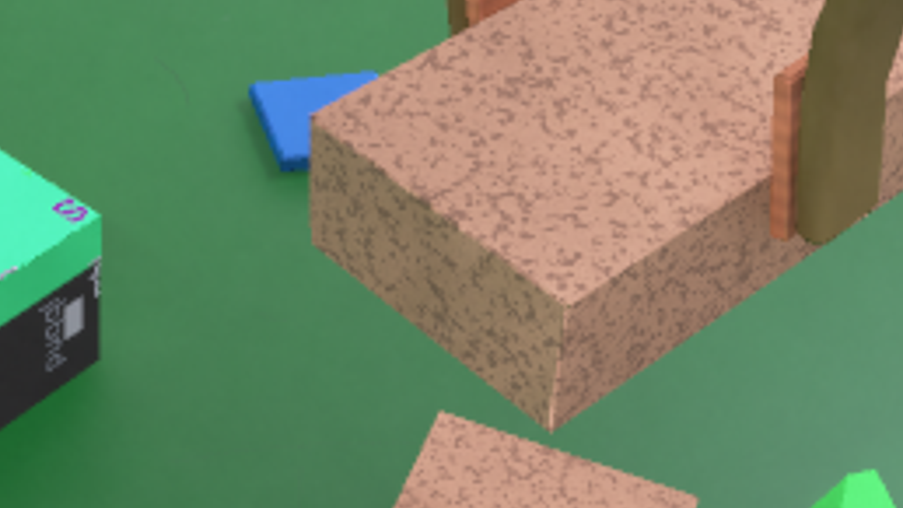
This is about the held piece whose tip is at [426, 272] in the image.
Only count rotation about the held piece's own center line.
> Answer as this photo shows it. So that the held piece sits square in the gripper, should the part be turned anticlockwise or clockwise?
Anticlockwise

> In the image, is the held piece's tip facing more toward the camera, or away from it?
Toward
